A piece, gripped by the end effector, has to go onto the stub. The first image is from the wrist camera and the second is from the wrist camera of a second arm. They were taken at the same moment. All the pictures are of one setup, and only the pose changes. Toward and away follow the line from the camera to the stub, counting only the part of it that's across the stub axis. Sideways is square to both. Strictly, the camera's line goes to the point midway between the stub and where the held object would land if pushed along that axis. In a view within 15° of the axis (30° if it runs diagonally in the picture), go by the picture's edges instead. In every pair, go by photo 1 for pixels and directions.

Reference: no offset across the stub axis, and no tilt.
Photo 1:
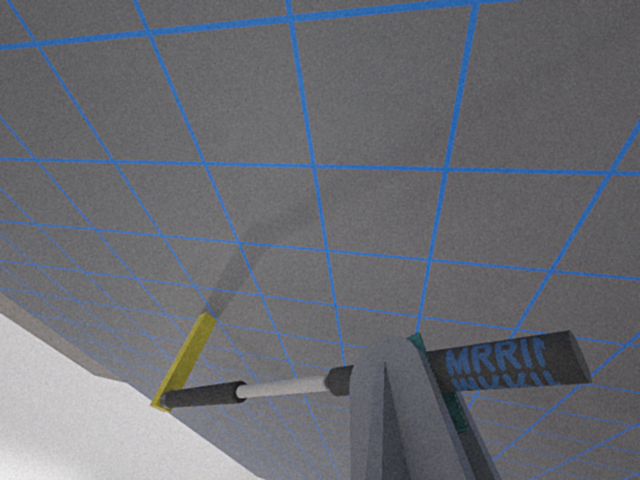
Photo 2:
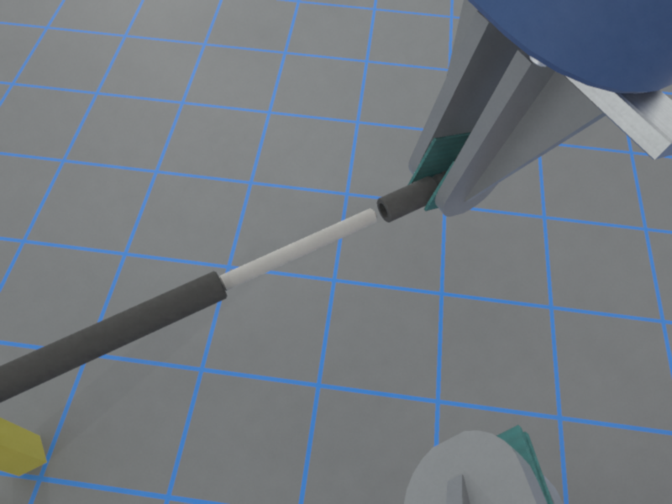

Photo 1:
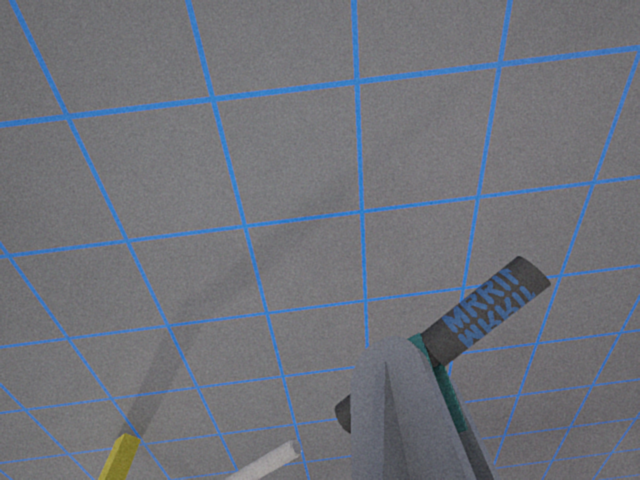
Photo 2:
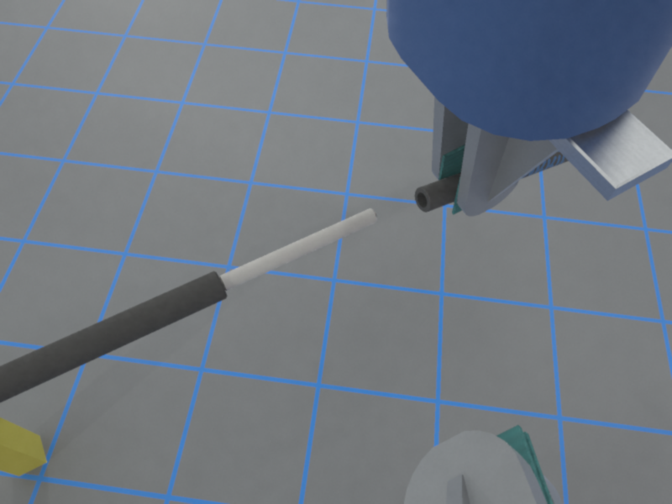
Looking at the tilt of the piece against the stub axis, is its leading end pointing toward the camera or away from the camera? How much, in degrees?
Toward, 4.8 degrees
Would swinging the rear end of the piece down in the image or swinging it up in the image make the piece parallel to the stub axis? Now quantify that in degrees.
Down, 6.7 degrees
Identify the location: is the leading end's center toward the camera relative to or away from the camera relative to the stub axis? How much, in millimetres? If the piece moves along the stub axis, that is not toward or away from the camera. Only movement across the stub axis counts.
Away, 2 mm
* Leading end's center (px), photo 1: (344, 419)
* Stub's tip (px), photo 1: (296, 446)
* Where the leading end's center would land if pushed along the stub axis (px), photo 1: (300, 444)

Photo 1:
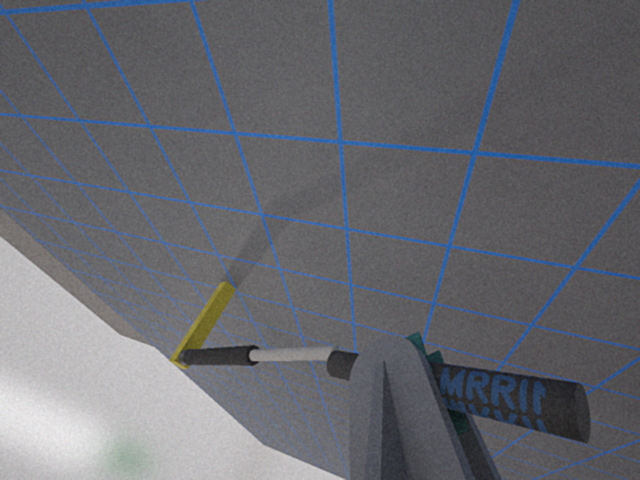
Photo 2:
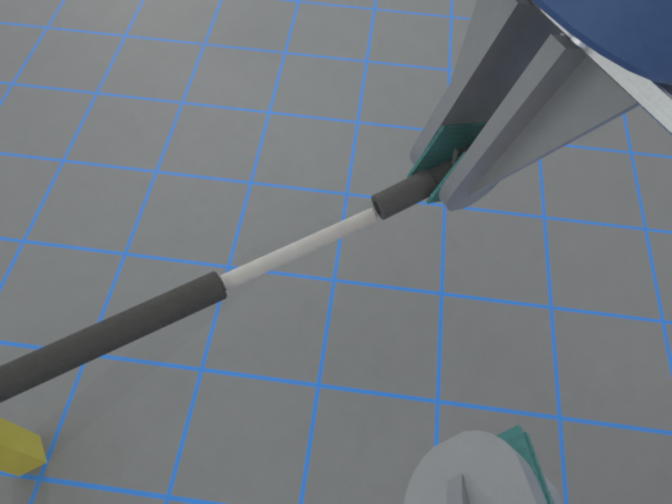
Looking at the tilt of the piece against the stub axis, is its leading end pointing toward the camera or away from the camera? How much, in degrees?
Away, 2.3 degrees
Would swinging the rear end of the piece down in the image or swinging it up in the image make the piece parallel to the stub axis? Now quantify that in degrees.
Up, 7.2 degrees
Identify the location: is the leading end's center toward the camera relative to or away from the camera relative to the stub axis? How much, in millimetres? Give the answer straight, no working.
Toward, 2 mm
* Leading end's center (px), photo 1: (335, 363)
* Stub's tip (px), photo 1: (336, 352)
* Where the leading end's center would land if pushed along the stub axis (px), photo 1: (333, 363)

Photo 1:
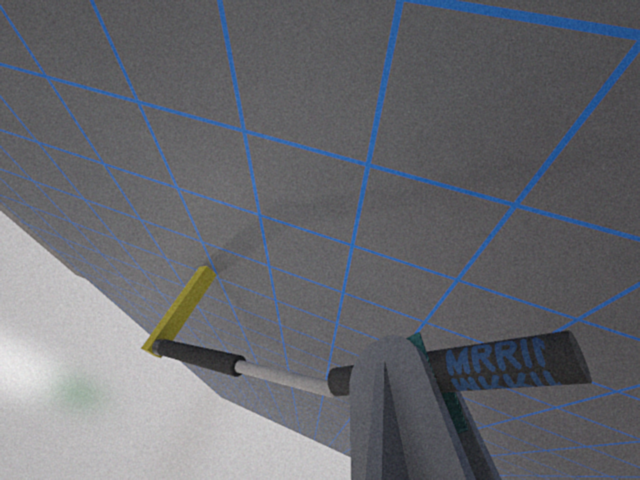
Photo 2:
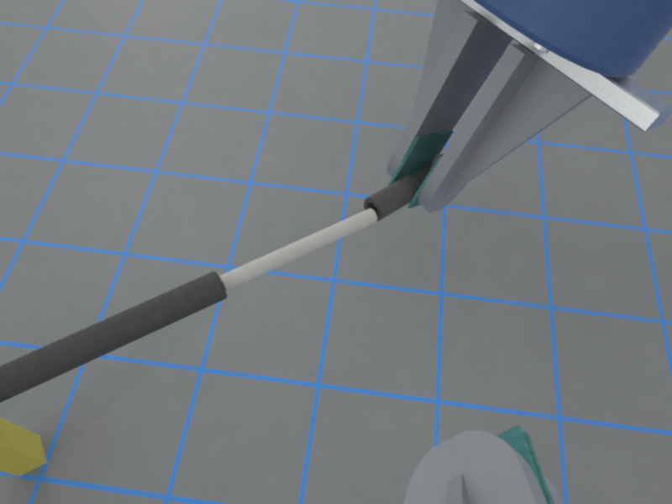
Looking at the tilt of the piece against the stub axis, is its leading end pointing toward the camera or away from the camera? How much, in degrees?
Away, 8.1 degrees
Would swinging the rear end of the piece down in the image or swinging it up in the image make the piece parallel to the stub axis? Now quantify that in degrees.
Down, 12.6 degrees
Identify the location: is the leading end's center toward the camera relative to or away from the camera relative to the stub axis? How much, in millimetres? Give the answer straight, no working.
Toward, 3 mm
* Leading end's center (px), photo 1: (335, 381)
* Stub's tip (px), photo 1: (335, 390)
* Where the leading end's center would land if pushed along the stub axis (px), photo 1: (332, 381)

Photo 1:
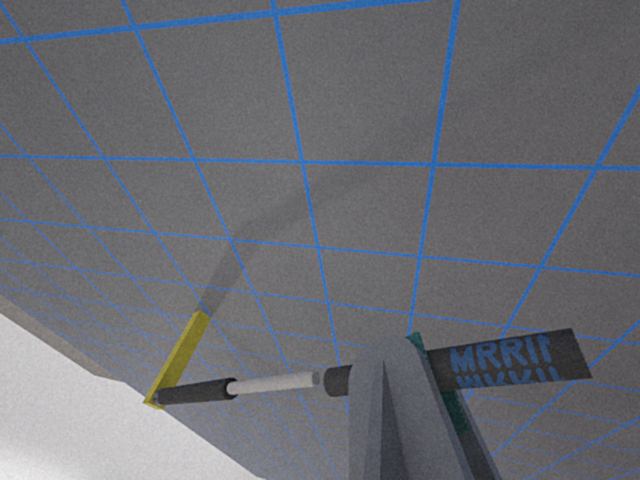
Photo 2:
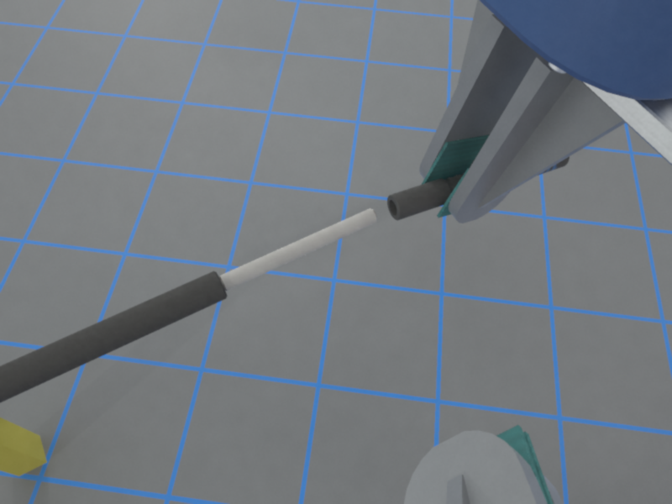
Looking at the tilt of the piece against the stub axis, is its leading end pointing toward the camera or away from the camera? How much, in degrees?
Toward, 5.7 degrees
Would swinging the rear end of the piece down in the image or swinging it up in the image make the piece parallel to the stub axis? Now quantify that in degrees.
Down, 0.5 degrees
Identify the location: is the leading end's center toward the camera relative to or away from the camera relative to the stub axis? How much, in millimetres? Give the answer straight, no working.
Away, 1 mm
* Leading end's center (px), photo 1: (331, 382)
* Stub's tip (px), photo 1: (316, 378)
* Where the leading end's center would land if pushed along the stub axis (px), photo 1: (317, 383)

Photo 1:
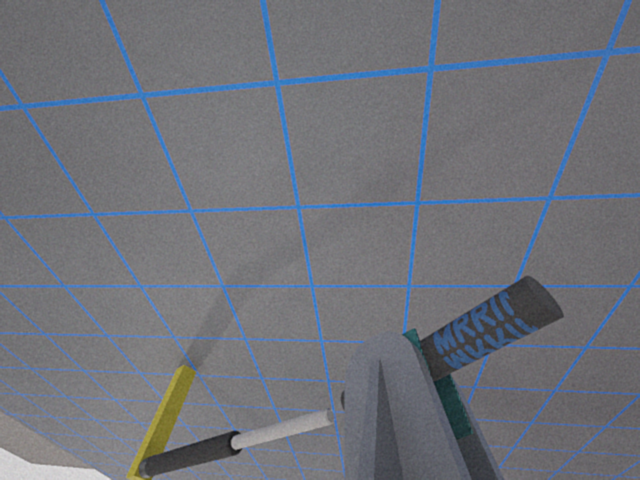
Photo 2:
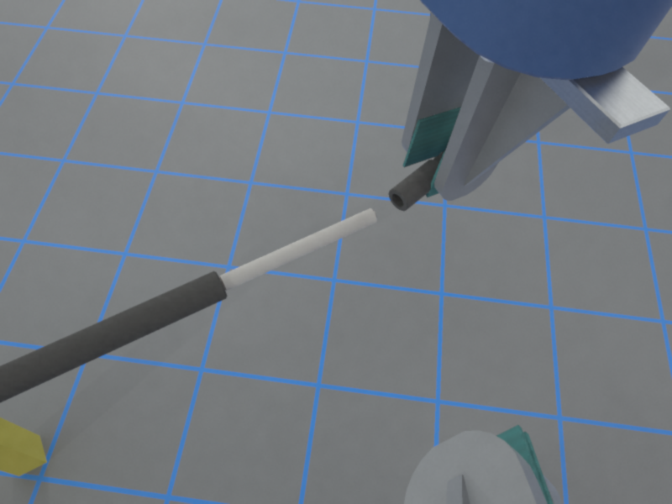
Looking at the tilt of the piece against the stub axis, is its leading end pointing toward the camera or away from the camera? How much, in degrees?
Away, 12.4 degrees
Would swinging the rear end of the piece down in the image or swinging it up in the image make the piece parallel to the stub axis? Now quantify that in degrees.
Down, 7.5 degrees
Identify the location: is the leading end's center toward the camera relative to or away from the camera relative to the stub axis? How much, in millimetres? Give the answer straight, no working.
Toward, 1 mm
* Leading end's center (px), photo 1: (351, 402)
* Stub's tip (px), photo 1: (330, 415)
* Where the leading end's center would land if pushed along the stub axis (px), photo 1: (327, 409)
